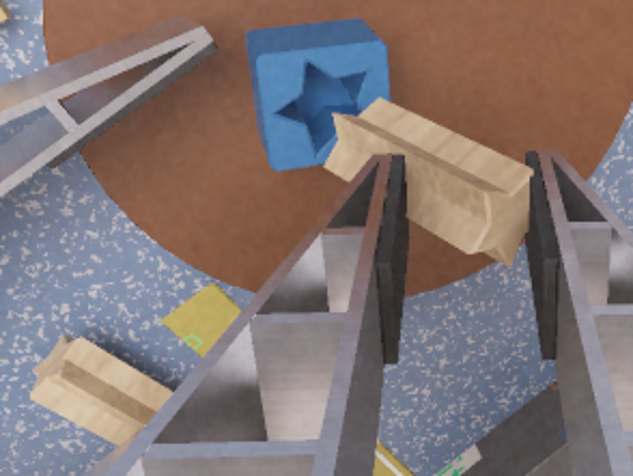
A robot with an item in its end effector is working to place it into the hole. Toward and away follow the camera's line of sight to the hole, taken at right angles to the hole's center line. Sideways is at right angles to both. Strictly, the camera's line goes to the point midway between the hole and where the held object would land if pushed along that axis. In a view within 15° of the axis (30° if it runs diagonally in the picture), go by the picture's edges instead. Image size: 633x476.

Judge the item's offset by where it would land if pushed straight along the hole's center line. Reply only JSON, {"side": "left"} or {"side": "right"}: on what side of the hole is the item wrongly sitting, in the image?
{"side": "right"}

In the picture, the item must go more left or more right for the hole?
More left

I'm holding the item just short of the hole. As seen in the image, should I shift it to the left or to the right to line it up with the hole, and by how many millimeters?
To the left, 2 mm

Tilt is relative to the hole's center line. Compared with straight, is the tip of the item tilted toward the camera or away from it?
The tip is tilted 9° toward the camera.

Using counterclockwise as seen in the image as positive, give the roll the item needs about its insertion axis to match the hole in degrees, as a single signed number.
-19

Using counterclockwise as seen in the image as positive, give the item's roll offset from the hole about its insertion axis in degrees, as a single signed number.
19

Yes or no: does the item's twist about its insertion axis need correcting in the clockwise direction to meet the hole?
Yes

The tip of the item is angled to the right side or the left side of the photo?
It is angled to the left side.

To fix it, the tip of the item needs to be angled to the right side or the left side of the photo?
It needs to be angled to the right side.

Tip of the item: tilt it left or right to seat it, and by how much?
Right by 19°
